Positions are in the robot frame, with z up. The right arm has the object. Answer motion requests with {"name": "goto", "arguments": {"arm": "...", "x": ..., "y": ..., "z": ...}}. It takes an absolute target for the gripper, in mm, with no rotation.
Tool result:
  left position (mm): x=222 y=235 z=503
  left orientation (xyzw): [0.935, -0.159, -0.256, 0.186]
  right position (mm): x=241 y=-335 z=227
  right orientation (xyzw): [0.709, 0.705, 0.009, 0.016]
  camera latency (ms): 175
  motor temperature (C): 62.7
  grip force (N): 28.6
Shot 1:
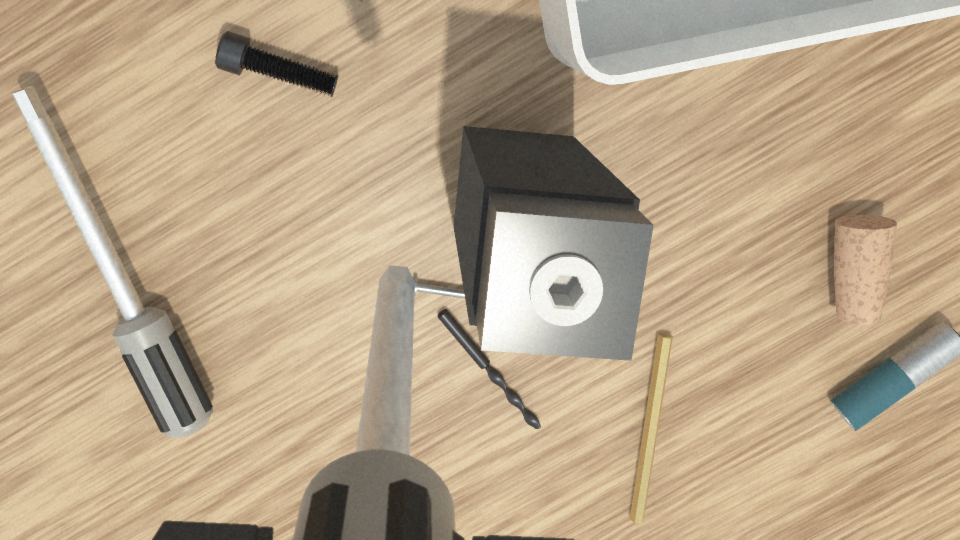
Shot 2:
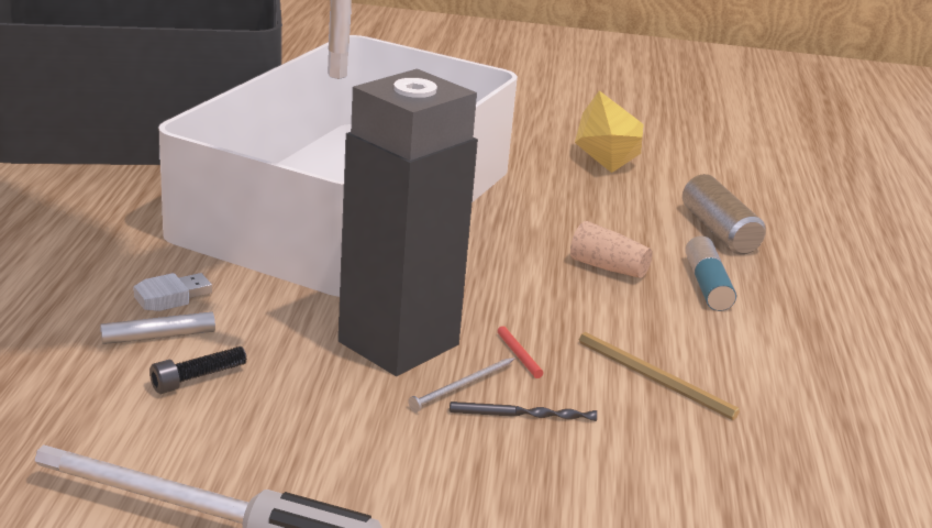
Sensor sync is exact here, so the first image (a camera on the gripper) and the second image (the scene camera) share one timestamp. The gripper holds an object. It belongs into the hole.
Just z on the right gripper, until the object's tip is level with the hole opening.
{"name": "goto", "arguments": {"arm": "right", "x": 241, "y": -335, "z": 216}}
